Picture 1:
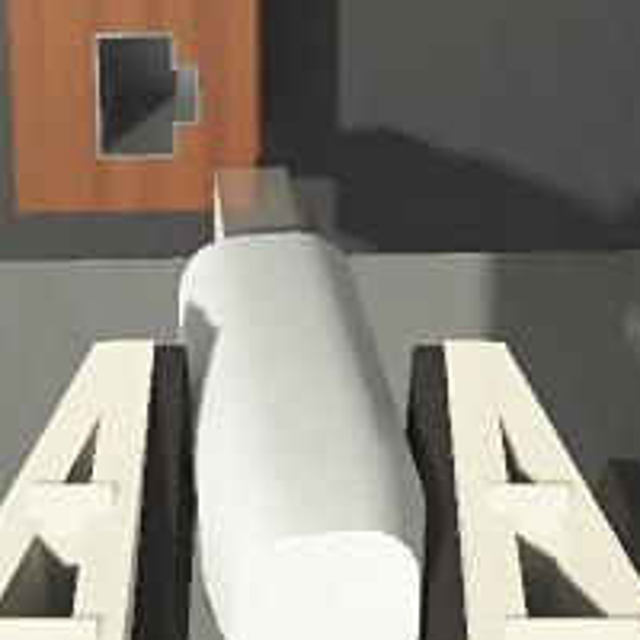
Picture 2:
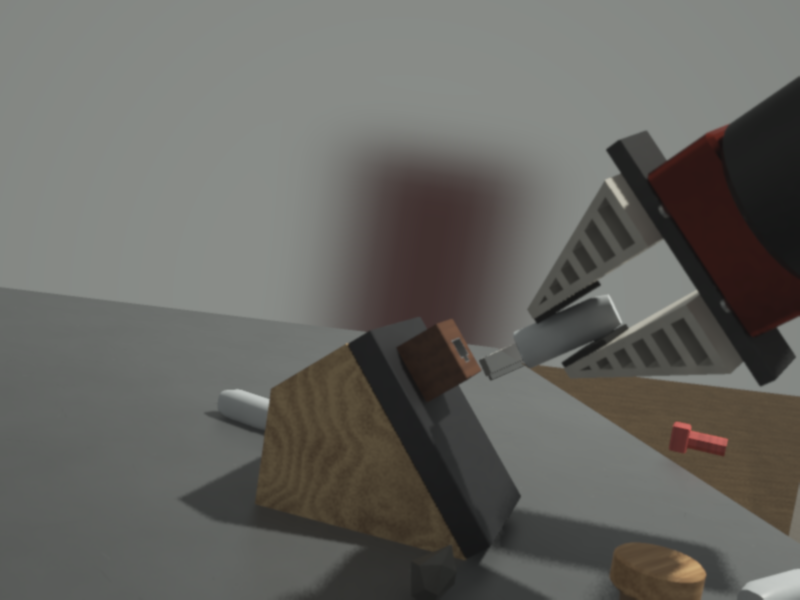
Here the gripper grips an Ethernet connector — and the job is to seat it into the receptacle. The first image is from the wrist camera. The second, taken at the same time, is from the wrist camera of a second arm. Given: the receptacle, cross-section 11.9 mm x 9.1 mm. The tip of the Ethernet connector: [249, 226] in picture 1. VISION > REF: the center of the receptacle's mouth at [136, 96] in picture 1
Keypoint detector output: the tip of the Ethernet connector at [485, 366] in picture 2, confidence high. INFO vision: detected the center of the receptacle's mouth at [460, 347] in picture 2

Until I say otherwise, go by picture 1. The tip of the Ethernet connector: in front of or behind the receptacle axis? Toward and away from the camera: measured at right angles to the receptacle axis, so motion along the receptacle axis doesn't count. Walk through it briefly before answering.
Picture 1: tip at [249, 226], receptacle at [136, 96]
Picture 2: tip at [485, 366], receptacle at [460, 347]
Let g be the gap along the axis, d the offset away from picture 1's camera, and s the offset to the right in picture 1
s ≈ 11.6 mm
In picture 1 it looks 10.0 mm out along the axis: 0.4 g + 0.91 d - 0.09 s = 10.0
In picture 2 it looks 4.5 mm out along the axis: 0.97 g - 0.25 d - 0.03 s = 4.5
Solving: g = 7.3 mm, d = 8.9 mm
Final answer: behind

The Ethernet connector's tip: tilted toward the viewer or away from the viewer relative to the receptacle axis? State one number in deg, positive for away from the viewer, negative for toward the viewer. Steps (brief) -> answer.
Tip at [249, 226]
50 mm back along its center line: [324, 596]
If it were straight, that would be at [252, 620]
The difference has a component of 25.0 px toward the viewer
At about 14.3 px/mm, that's 25.0 / 14.3 = 1.7 mm
Its tail end leans asin(1.7 / 50) = 2° that way, so its tip points away from the viewer
Final answer: 2

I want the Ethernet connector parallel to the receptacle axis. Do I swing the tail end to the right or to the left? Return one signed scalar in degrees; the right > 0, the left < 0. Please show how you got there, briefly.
Tip at [249, 226]
50 mm back along its center line: [324, 596]
If it were straight, that would be at [252, 620]
The difference has a component of 70.2 px to the right
At about 16.37 px/mm, that's 70.2 / 16.37 = 4.3 mm
Its tail end leans asin(4.3 / 50) = 5° that way, so its tip points to the left
Final answer: -5
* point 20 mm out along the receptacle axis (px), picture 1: [119, 192]
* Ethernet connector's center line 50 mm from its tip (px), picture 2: [611, 310]
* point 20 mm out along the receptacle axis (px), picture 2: [504, 322]
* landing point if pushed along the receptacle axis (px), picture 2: [468, 375]
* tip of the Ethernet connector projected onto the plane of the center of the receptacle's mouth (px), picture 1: [249, 190]

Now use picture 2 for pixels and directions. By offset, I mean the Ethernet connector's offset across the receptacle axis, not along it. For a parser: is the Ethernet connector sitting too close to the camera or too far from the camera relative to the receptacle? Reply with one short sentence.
It is too close to the camera.
